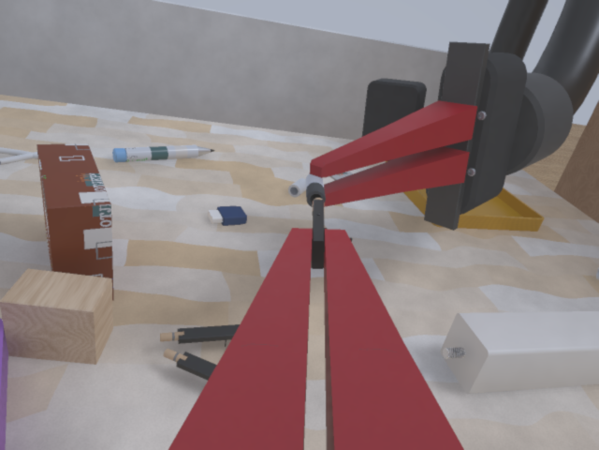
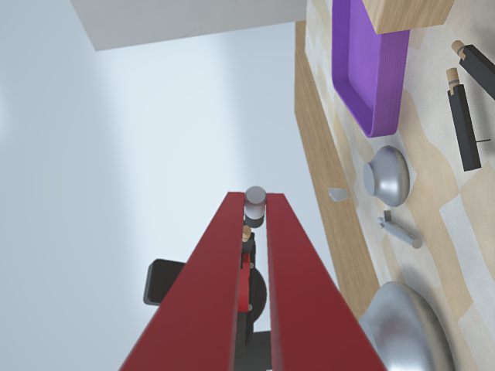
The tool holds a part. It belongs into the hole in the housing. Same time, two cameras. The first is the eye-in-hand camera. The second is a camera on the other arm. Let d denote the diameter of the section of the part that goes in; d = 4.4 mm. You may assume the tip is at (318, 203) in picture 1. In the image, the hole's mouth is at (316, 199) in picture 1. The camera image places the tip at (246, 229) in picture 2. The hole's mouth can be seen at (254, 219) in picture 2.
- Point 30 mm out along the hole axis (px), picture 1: (319, 231)
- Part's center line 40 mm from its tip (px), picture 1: (317, 245)
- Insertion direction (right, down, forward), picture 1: [0.00, -0.41, 0.91]
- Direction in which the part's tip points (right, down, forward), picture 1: [0.04, -0.35, 0.94]
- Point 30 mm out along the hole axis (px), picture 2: (253, 241)
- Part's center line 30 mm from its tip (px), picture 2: (242, 246)
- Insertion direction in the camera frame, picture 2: [0.00, -0.44, -0.90]
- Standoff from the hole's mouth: 12 mm
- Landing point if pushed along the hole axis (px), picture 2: (246, 220)
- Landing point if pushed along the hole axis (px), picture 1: (317, 192)
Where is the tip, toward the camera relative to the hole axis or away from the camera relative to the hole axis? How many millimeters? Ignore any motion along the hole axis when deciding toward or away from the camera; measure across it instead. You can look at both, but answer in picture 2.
0 mm
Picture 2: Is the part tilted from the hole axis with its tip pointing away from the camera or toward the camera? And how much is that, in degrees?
Toward, 3°
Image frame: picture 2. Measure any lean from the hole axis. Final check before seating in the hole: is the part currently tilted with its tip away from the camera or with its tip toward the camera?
It is tilted with its tip 3° toward the camera.
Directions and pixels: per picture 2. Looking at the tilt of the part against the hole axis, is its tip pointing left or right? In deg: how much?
Right, 4°
